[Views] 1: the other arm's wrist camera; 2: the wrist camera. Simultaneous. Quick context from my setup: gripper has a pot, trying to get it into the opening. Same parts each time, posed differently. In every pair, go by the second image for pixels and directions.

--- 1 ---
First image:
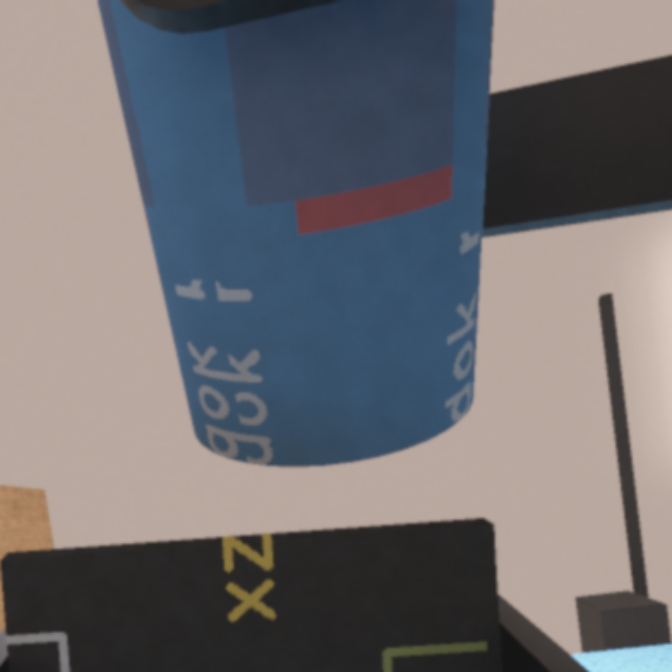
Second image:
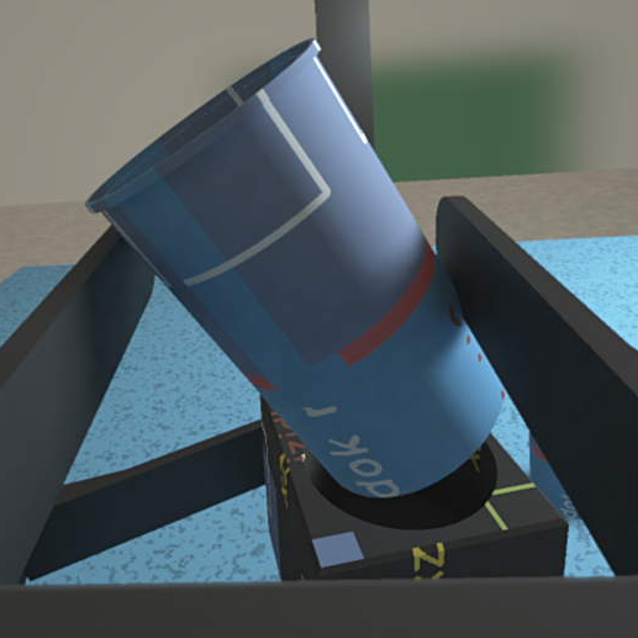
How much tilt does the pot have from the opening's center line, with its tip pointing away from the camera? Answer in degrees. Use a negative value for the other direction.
9

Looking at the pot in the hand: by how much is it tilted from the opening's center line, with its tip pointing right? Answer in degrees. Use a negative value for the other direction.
30

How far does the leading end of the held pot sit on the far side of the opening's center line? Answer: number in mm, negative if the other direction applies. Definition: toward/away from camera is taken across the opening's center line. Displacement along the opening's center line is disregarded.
-10.7
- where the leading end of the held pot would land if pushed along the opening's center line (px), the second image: [408, 485]
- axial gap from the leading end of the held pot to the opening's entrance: 22.2 mm

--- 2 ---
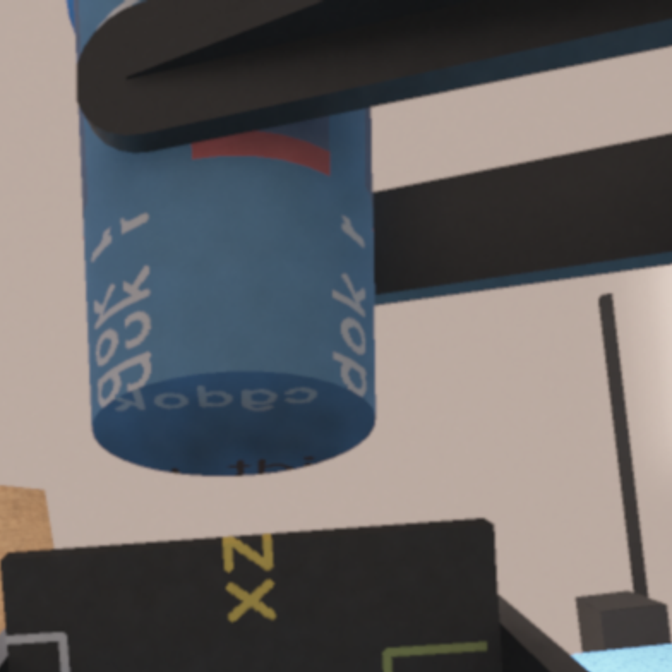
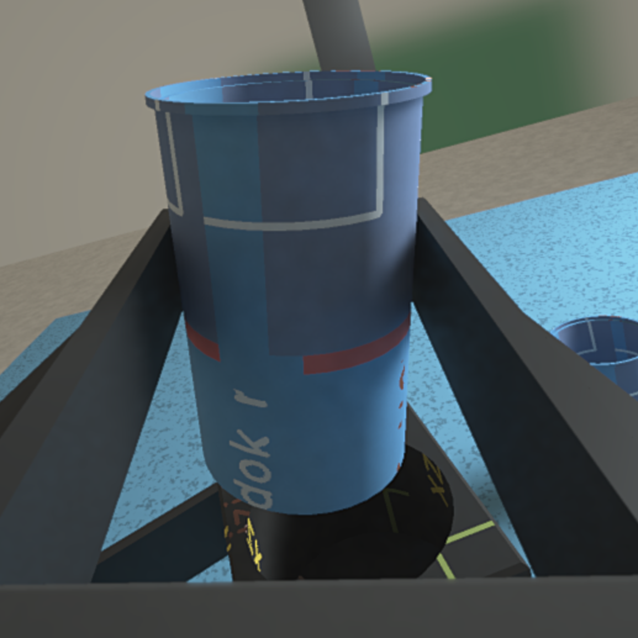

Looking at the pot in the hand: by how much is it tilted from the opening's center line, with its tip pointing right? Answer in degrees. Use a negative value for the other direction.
-12

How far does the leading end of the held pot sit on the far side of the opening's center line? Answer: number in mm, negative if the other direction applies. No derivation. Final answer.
5.5
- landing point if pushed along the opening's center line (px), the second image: [320, 498]
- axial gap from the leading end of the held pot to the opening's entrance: 18.4 mm

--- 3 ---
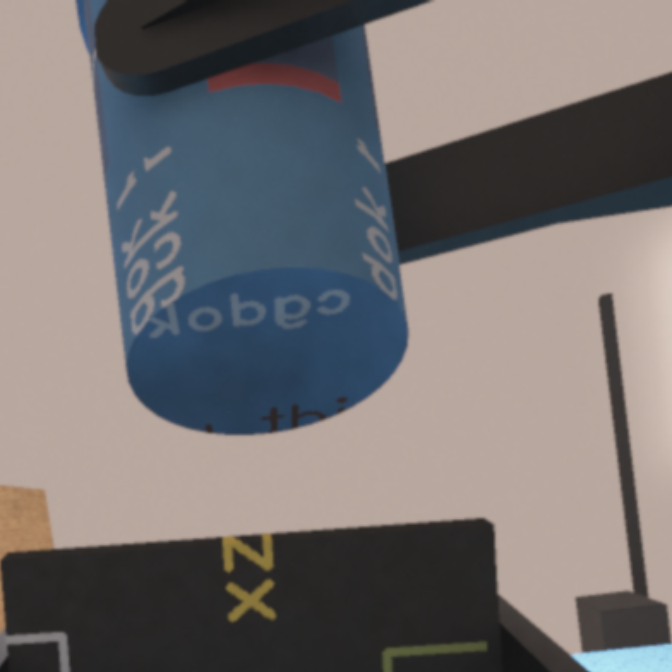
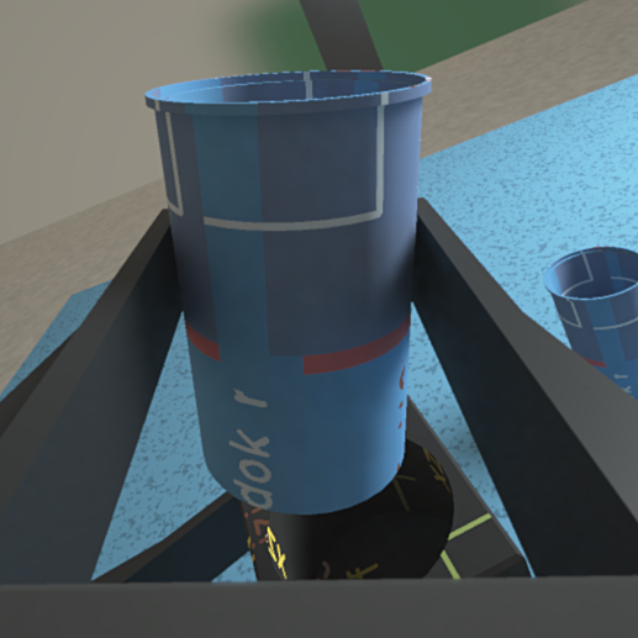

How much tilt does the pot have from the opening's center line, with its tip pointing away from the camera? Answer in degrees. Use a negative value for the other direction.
-2

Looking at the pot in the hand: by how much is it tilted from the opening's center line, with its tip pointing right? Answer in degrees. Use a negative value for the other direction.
-20

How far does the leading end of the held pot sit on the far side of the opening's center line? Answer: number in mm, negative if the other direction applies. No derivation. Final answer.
-0.4
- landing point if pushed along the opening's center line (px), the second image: [343, 519]
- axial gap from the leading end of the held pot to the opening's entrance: 29.5 mm

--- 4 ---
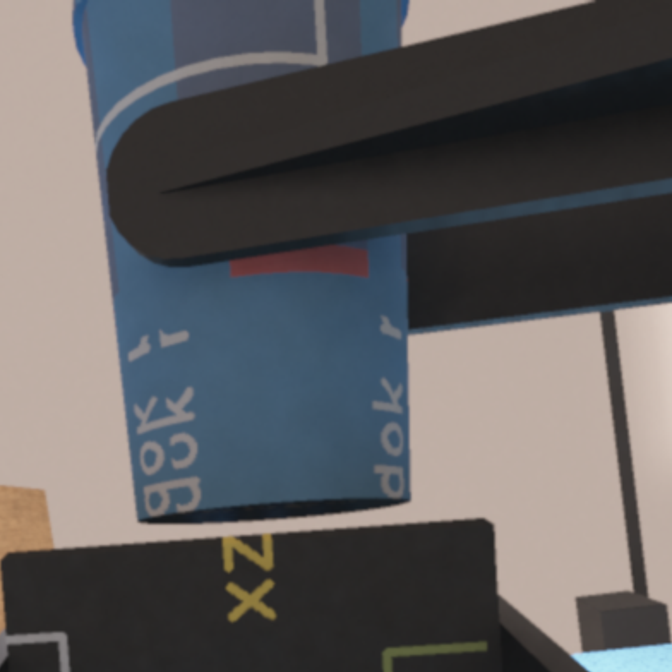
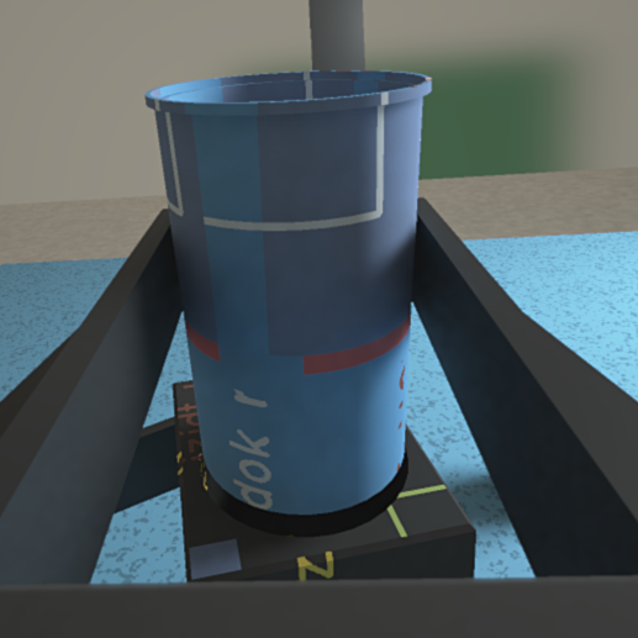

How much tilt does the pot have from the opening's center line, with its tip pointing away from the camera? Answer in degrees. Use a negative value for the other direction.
0

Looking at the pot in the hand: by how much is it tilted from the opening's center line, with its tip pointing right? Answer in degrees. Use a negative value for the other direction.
0

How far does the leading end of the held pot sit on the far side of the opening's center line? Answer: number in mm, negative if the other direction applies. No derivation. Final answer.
0.0
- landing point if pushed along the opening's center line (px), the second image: [303, 453]
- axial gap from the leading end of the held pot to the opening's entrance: 4.7 mm

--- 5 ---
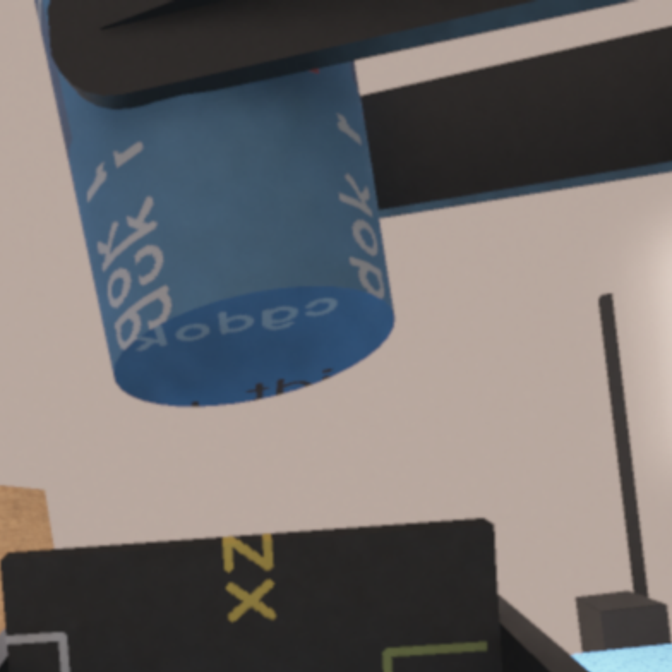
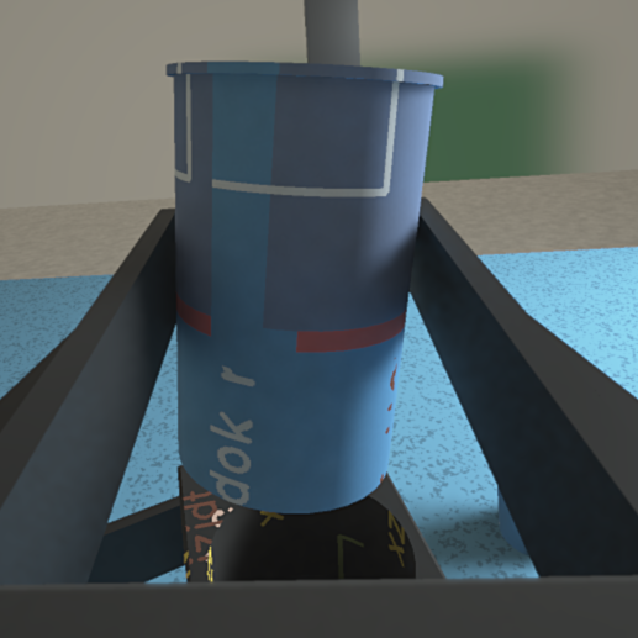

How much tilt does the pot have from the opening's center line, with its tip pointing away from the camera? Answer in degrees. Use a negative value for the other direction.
-8

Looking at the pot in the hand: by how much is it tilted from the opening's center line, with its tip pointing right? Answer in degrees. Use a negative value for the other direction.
-6

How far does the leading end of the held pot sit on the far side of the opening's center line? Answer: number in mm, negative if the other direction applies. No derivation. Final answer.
0.6
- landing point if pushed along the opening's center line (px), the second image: [288, 552]
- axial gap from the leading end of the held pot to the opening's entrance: 31.0 mm

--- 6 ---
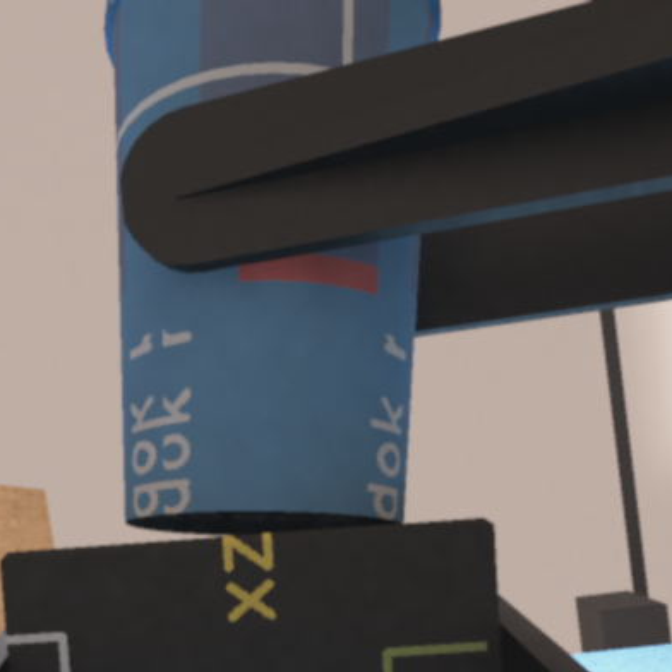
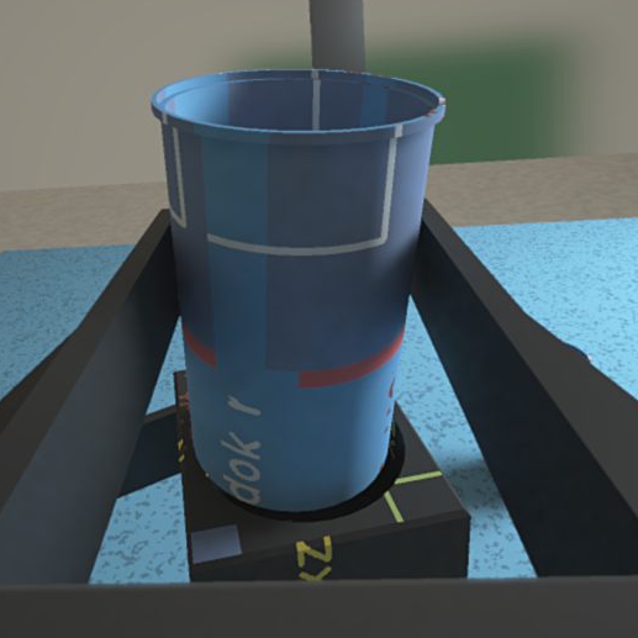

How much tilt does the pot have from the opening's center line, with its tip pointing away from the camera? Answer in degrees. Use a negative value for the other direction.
4

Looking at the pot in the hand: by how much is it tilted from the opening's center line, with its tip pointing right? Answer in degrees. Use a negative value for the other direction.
-3

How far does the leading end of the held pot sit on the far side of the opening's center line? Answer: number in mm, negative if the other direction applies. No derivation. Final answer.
1.3
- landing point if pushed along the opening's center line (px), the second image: [290, 437]
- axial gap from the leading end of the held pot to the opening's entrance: 2.4 mm
